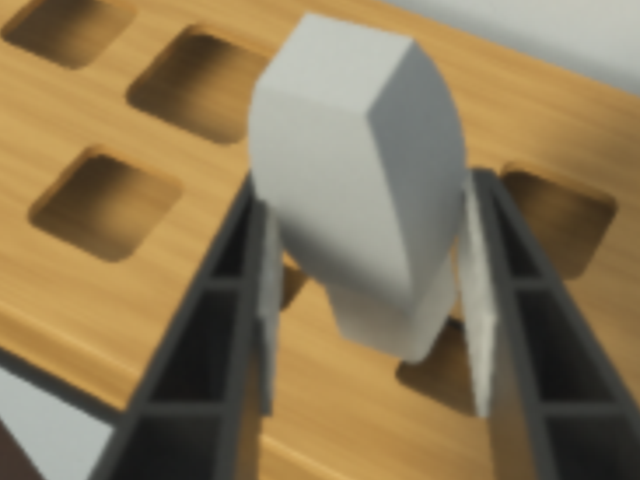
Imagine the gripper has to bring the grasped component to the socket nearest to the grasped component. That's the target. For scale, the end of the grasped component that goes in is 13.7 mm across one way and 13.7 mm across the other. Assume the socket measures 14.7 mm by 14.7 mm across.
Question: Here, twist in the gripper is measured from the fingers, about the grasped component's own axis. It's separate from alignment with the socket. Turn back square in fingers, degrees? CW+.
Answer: -28°

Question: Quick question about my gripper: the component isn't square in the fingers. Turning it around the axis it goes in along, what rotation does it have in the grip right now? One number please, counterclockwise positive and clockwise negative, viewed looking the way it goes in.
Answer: -28°

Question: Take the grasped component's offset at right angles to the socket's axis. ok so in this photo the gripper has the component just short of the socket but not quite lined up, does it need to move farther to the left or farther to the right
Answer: farther to the right

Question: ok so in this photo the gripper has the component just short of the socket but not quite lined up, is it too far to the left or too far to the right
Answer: too far to the left

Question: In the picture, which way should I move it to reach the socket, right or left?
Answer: right

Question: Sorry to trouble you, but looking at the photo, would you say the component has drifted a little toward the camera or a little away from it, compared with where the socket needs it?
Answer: toward

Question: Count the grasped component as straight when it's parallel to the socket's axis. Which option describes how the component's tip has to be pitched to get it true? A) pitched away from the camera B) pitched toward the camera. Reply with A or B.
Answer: B

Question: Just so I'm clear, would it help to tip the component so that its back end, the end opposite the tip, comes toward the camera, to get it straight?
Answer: No

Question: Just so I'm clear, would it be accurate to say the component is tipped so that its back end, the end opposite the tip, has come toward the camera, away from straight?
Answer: Yes

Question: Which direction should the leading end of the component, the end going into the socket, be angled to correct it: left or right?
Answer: left
